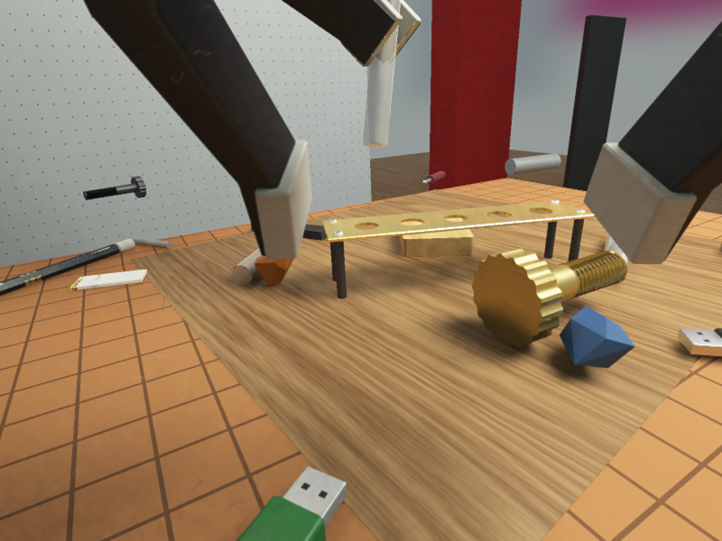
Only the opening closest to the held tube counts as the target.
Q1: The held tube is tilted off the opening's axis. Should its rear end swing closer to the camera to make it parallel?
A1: yes

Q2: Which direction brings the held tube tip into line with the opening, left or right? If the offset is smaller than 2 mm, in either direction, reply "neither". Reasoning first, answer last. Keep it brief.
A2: Tip at (374, 146), opening at (366, 225)
Gap along the axis ≈ 39.9 mm
Pushed straight in, it lands at (377, 223)
Its miss has a component of 10.9 px right
Scale that way ≈ 1.89 px/mm
Offset = 10.9 / 1.89 = 5.8 mm
So: left

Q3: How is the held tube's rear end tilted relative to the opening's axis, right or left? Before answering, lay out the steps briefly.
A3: Tip at (374, 146)
30 mm back along its center line: (380, 83)
If it were straight, that would be at (373, 80)
The difference has a component of 7.8 px right
At about 2.09 px/mm, that's 7.8 / 2.09 = 3.7 mm
Its rear end leans asin(3.7 / 30) = 7° that way, so its tip points left
So: right

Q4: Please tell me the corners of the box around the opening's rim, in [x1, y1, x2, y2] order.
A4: [353, 222, 379, 229]

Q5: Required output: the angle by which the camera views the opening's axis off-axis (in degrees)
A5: 74 degrees

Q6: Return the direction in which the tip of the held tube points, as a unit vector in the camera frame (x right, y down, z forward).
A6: [-0.09, 0.99, 0.14]

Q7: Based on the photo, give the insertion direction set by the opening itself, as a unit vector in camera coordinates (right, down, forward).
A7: [0.04, 0.93, 0.37]

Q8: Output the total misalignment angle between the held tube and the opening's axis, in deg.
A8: 16 degrees
